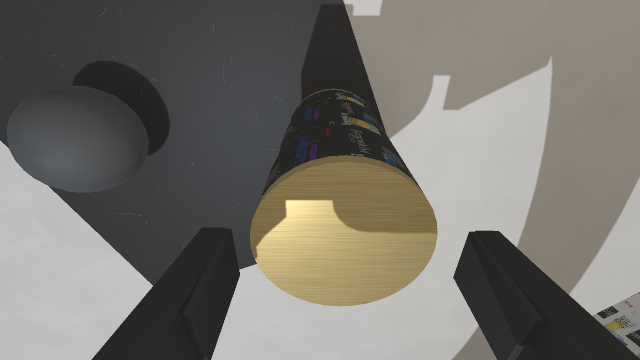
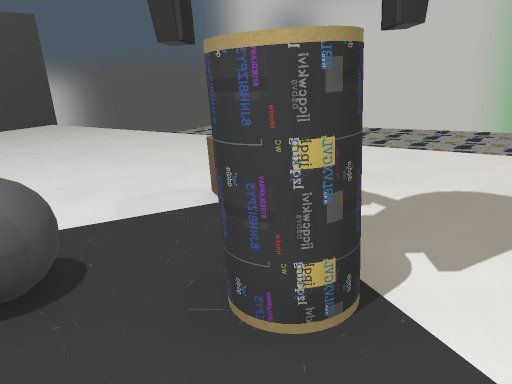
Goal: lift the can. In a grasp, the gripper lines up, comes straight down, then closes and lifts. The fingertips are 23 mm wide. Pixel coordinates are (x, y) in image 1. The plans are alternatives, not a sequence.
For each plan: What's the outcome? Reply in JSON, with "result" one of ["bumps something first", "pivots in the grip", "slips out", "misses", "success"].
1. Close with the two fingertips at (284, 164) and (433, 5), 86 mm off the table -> {"result": "bumps something first"}
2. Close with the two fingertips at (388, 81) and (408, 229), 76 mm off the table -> {"result": "slips out"}
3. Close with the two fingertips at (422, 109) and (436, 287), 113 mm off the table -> {"result": "slips out"}
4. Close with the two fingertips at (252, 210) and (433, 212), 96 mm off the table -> {"result": "success"}
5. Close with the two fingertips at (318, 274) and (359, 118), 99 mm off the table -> {"result": "success"}
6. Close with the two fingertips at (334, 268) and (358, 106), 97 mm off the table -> {"result": "success"}
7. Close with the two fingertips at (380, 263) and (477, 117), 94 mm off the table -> {"result": "slips out"}
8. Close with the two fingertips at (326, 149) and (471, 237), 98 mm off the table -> {"result": "bumps something first"}
